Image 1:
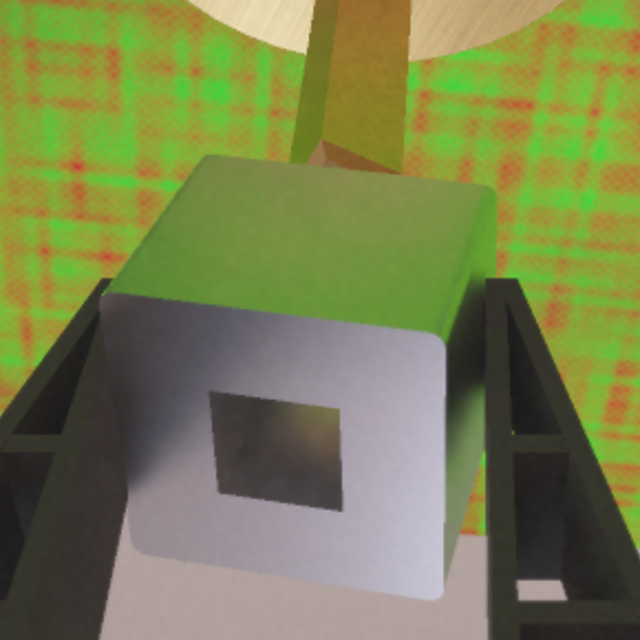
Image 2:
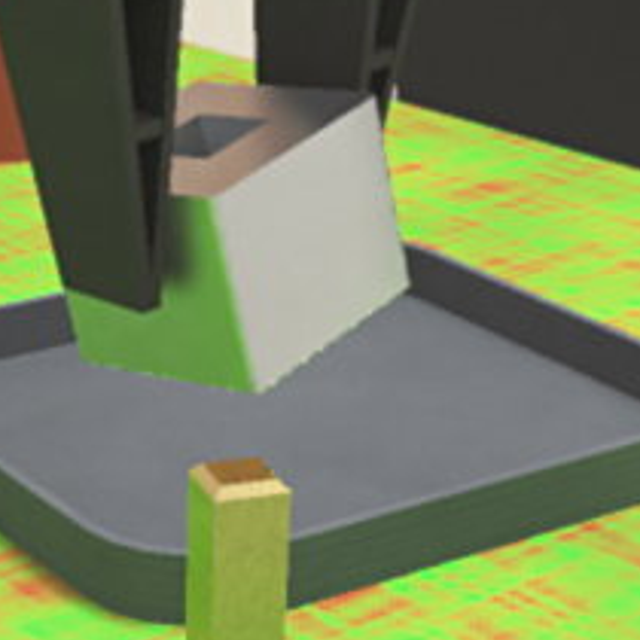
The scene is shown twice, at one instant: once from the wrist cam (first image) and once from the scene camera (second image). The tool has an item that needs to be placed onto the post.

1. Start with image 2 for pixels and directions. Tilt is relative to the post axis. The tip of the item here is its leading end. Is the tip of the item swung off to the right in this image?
Yes.
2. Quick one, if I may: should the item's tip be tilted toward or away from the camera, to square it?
Toward
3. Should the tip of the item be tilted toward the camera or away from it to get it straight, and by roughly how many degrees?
Toward the camera, 4°
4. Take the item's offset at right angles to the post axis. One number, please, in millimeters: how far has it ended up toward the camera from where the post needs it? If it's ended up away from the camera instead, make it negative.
-2 mm
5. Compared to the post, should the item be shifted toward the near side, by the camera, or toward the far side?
Toward the near side, 2 mm.
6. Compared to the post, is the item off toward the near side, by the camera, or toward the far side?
Toward the far side, 2 mm.
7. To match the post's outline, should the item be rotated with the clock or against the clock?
with
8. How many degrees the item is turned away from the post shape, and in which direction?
29° counterclockwise
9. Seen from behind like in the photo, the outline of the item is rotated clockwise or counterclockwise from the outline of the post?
counterclockwise
